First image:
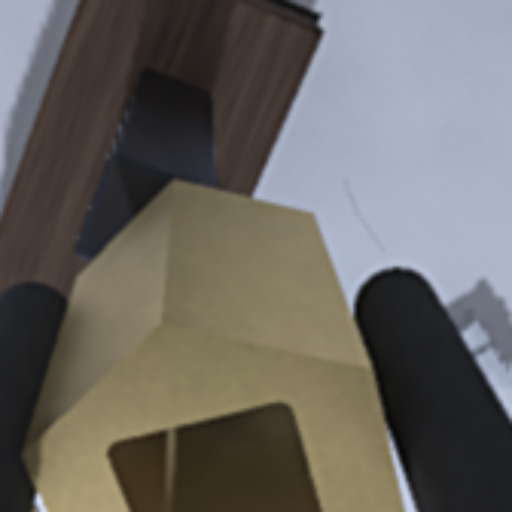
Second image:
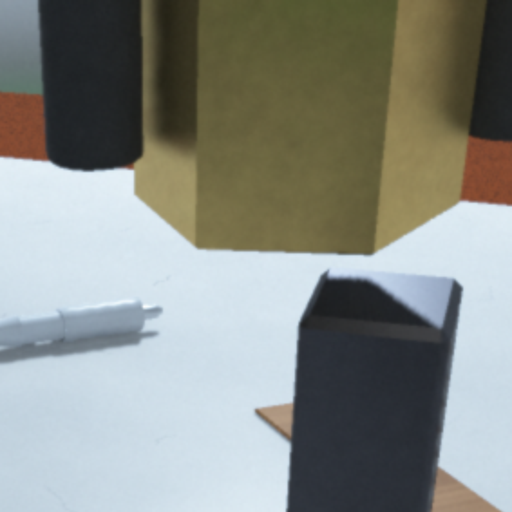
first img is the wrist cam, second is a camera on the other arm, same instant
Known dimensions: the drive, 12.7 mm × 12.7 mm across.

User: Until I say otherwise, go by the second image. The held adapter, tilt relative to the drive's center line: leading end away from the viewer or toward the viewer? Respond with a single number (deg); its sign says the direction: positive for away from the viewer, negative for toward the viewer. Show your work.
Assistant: If it were straight, the held adapter would be seen about 71° from end-on
It's seen about 71° from end-on
Its rear end leans 71 - 71 = 0°
Answer: 0
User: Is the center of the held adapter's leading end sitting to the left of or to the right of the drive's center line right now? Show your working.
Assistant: Leading end at (292, 202), drive at (383, 296)
Gap along the axis ≈ 6.7 mm
Pushed straight on, it lands at (287, 273)
Its miss has a component of 96.9 px to the left
Scale that way ≈ 11.42 px/mm
Offset = 96.9 / 11.42 = 8.5 mm
Answer: Left
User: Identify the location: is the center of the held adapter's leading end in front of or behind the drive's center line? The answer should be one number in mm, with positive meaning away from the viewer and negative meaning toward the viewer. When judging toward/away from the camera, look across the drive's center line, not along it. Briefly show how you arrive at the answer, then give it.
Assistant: The second image: leading end at (292, 202), drive at (383, 296)
The first image: leading end at (213, 306), drive at (145, 227)
Let g be the gap along the axis, d the offset away from the second image's camera, and s the offset to the right in the second image
s ≈ -8.5 mm
In the second image it looks 7.8 mm out along the axis: 0.92 g + 0.4 d + 0.02 s = 7.8
In the first image it looks 6.8 mm out along the axis: 0.32 g + 0.94 d - 0.07 s = 6.8
Solving: g = 6.8 mm, d = 4.3 mm
Answer: +4.3
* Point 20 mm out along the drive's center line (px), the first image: (133, 300)
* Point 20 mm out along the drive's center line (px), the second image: (407, 60)
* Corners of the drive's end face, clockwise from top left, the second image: (331, 267), (454, 277), (441, 328), (309, 315)
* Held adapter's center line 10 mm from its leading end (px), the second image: (298, 87)
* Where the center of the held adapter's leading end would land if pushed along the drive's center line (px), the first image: (212, 282)
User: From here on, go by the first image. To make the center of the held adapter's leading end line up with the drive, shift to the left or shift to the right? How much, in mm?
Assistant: 7.5 mm left
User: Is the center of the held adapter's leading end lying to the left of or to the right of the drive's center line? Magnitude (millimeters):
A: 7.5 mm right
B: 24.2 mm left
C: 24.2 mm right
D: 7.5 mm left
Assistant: A
